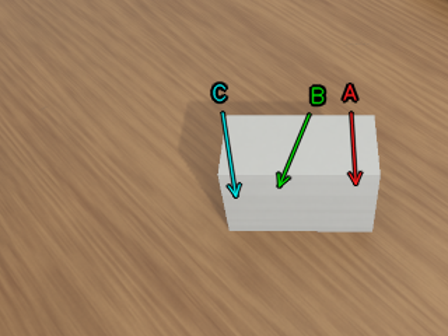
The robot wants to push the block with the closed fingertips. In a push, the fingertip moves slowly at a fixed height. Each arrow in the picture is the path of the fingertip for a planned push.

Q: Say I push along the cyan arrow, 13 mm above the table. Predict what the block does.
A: It slides, and turns counterclockwise by about 40° (seen from above).
